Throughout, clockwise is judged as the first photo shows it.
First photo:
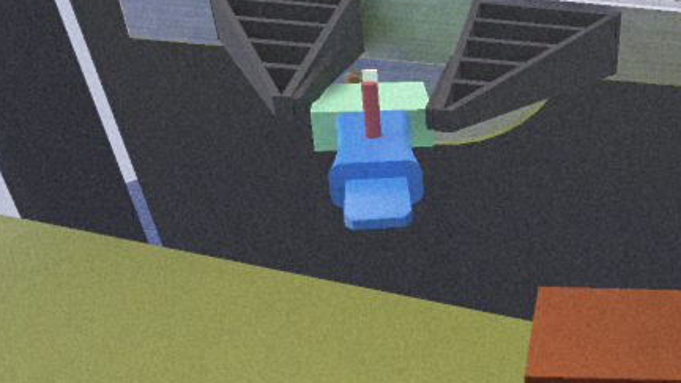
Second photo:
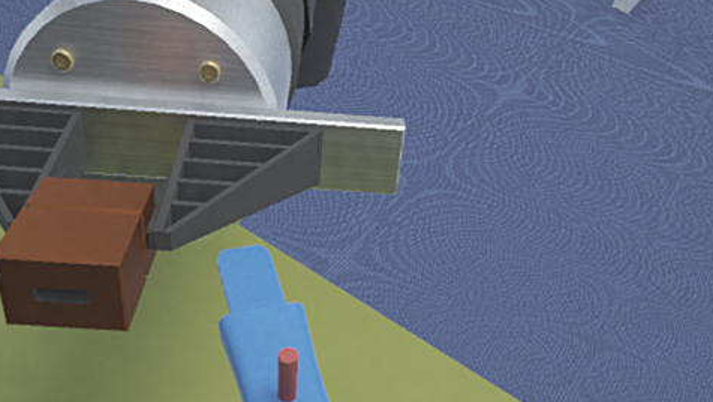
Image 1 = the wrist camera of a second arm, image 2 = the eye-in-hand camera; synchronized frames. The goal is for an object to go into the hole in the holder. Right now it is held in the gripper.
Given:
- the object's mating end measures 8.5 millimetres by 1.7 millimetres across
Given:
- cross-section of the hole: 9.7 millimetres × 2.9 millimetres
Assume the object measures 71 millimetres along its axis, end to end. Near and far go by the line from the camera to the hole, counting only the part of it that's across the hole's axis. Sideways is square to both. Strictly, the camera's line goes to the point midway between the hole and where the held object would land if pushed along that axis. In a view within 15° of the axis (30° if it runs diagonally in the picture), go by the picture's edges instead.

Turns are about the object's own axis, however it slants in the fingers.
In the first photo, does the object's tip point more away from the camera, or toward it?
toward
